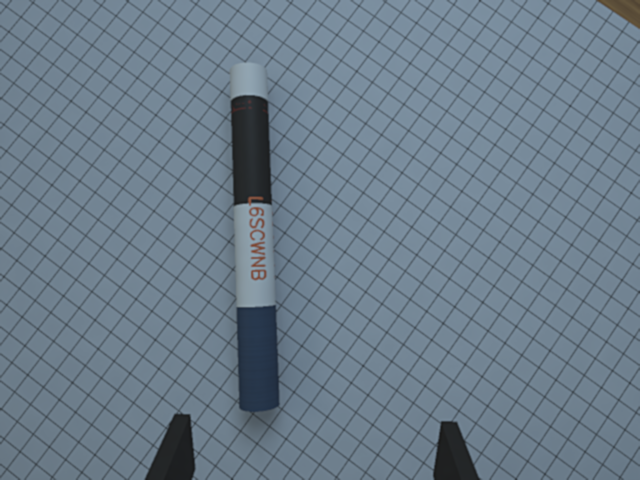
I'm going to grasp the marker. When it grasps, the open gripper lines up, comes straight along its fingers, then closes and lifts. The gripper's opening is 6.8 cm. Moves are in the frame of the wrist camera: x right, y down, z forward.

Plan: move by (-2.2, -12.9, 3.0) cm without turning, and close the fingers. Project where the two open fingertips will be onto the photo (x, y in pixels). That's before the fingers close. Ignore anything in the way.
(157, 33) and (351, 38)

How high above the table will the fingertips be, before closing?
4.2 cm

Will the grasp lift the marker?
No
